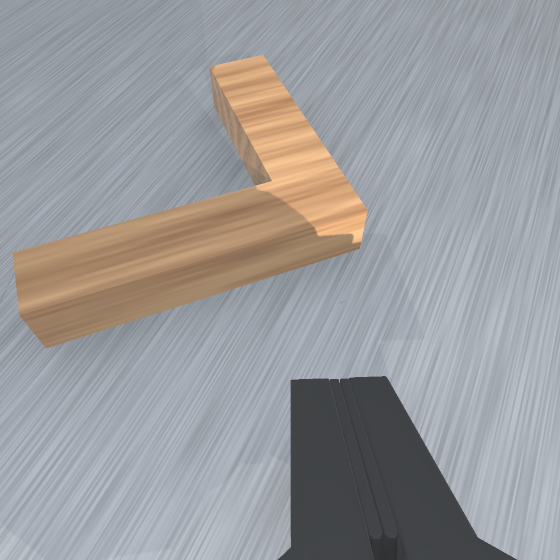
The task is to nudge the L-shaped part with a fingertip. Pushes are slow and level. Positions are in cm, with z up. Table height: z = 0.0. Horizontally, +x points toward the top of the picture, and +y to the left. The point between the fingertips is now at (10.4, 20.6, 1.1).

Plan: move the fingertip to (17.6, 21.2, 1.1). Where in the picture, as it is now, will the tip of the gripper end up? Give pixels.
(302, 182)

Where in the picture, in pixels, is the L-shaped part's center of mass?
(230, 196)

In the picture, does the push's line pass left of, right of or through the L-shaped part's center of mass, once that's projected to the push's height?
Right of it

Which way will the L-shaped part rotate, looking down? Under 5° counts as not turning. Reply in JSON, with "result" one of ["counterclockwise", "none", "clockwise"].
{"result": "counterclockwise"}

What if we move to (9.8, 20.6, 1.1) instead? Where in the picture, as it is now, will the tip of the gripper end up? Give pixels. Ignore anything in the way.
(340, 456)

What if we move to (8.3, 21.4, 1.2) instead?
(300, 534)

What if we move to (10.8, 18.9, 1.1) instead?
(417, 405)
